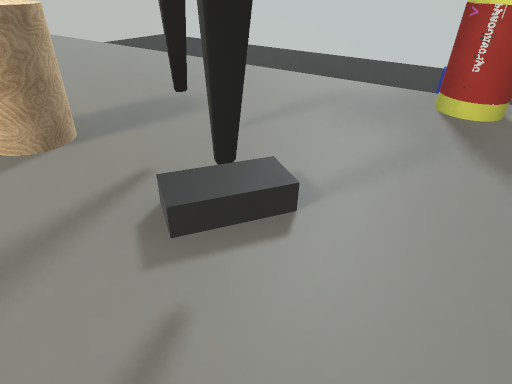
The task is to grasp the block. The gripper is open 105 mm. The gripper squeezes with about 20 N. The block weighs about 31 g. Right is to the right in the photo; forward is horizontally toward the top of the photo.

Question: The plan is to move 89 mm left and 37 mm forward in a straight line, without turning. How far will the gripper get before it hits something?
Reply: All the way
